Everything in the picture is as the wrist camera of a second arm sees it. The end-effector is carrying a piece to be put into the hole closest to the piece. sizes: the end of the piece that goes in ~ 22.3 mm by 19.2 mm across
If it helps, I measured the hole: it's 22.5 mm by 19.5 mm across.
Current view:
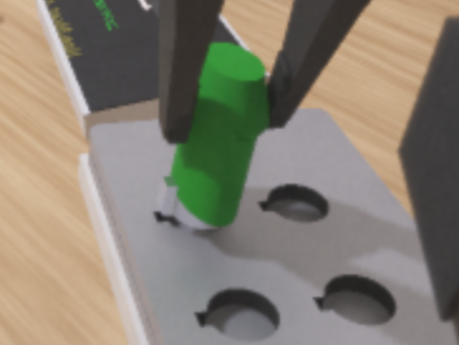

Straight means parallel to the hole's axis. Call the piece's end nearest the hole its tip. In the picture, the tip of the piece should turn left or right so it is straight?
right
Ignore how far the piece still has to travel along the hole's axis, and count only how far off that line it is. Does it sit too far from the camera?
No.
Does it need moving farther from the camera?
Yes.
